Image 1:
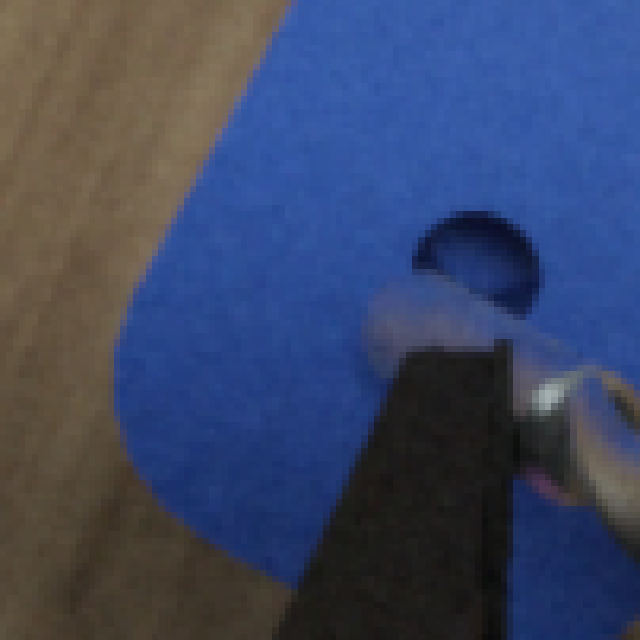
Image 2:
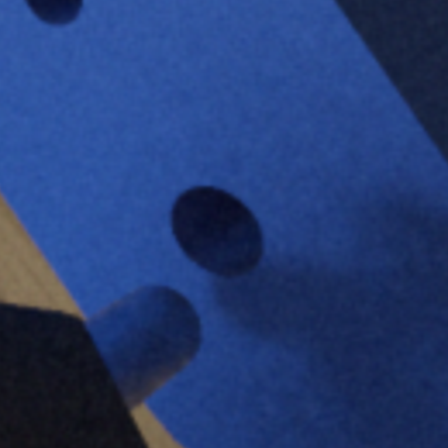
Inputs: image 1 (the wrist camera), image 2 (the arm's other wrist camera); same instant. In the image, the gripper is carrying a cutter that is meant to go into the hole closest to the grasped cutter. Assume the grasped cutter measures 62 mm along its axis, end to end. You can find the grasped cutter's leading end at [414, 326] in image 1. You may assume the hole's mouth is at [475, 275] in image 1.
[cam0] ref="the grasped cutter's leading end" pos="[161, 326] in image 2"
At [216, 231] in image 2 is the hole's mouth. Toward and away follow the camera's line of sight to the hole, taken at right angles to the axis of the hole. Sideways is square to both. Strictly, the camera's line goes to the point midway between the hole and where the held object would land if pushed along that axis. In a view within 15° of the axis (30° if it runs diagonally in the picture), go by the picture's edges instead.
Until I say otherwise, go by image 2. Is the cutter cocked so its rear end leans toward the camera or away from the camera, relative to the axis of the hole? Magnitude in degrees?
Toward, 21 deg

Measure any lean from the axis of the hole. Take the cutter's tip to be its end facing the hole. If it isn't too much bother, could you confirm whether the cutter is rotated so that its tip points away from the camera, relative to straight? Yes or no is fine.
Yes

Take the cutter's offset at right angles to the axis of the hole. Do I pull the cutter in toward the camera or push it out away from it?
Pull it in toward the camera, 2.7 mm.

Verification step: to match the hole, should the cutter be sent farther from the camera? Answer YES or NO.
NO

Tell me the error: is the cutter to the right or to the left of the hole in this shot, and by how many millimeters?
To the right, 1.9 millimeters

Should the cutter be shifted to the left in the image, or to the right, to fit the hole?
It should be shifted to the left.
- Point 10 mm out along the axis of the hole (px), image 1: [465, 307]
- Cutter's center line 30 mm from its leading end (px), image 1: [604, 451]
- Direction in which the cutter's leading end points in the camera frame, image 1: [-0.38, -0.20, 0.90]
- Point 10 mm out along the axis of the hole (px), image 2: [154, 295]
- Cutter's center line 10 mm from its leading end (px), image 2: [113, 360]
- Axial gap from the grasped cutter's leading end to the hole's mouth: 9.2 mm
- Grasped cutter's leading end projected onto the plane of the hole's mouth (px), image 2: [216, 267]
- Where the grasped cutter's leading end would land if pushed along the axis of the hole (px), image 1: [426, 295]
